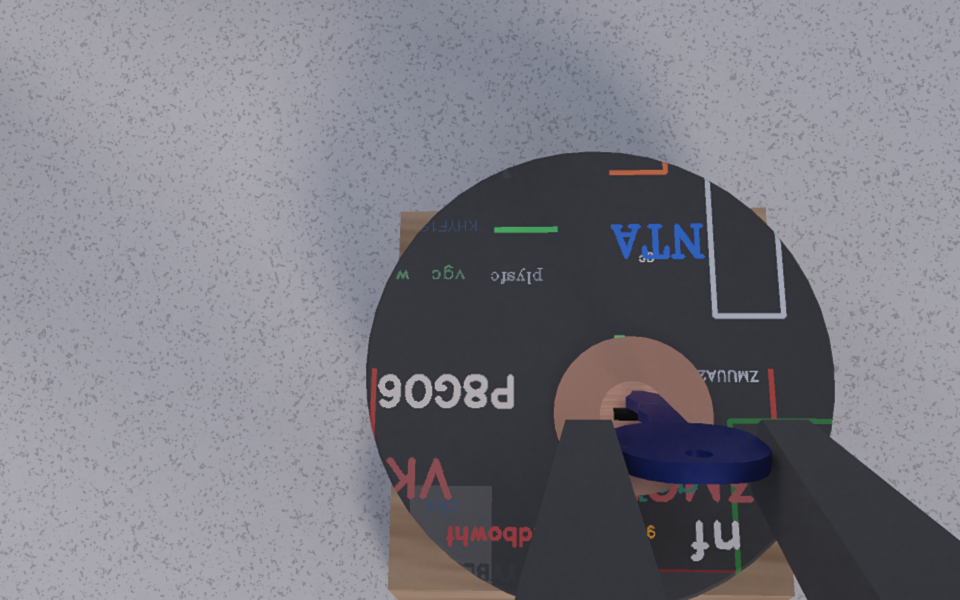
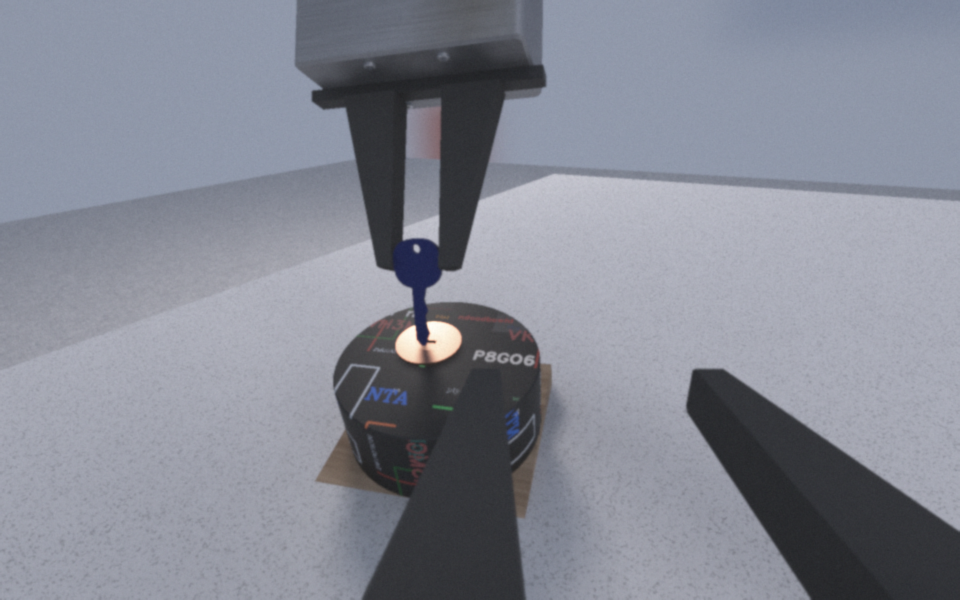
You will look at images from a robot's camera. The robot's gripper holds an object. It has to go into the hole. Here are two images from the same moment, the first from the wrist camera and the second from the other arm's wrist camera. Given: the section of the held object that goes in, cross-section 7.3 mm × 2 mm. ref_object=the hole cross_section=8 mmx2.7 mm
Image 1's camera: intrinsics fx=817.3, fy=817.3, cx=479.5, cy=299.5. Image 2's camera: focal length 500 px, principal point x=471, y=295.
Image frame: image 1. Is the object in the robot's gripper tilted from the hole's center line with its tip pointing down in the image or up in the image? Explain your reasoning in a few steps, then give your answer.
Tip at x=637, y=395
50 mm back along its center line: x=705, y=471
If it were straight, that would be at x=681, y=353
The difference has a component of 116.0 px down in the image
At about 7.12 px/mm, that's 116.0 / 7.12 = 16.3 mm
Its back end leans asin(16.3 / 50) = 19° that way, so its tip points up in the image
=> up
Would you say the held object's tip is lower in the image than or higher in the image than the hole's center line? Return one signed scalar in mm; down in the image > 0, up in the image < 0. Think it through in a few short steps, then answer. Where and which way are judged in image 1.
Tip at x=637, y=395, hole at x=633, y=414
Gap along the axis ≈ 0.5 mm
Pushed straight in, it lands at x=636, y=395
Its miss has a component of 18.1 px up in the image
Scale that way ≈ 4.98 px/mm
Offset = 18.1 / 4.98 = 3.6 mm
=> -3.6
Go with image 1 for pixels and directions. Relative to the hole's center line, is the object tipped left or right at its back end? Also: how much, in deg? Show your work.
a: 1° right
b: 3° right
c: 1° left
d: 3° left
Tip at x=637, y=395
50 mm back along its center line: x=705, y=471
If it were straight, that would be at x=681, y=353
The difference has a component of 20.2 px right
At about 7.17 px/mm, that's 20.2 / 7.17 = 2.8 mm
Its back end leans asin(2.8 / 50) = 3° that way, so its tip points left
=> b
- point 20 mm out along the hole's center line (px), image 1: x=647, y=403
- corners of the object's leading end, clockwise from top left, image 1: x=631, y=390, x=642, y=390, x=642, y=400, x=631, y=400
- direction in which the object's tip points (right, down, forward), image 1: [0.00, -0.10, 1.00]
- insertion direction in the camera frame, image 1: [0.06, 0.23, 0.97]
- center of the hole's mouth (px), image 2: x=428, y=341
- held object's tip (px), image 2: x=424, y=345
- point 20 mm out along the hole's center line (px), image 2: x=423, y=307
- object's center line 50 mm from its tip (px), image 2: x=416, y=241
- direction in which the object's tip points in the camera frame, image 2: [0.05, 0.97, 0.23]
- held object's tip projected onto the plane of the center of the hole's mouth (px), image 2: x=424, y=346
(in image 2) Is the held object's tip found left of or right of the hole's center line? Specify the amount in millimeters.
left, 2.3 mm
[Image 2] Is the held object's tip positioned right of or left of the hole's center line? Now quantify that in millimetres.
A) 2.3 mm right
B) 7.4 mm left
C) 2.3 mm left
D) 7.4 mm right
C
